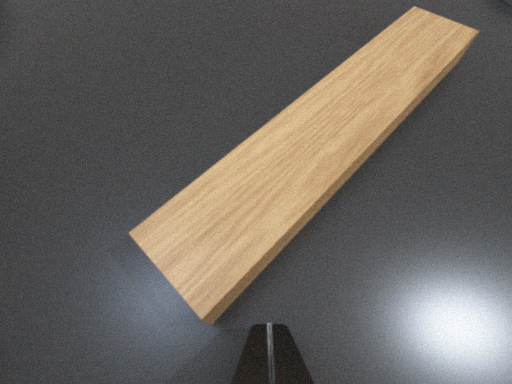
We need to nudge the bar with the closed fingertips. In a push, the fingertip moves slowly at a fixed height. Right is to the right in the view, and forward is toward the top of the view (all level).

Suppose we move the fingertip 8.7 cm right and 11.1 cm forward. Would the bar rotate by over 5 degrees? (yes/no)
no

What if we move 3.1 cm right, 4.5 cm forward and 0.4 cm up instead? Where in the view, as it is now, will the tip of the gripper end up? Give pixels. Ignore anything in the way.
(343, 201)
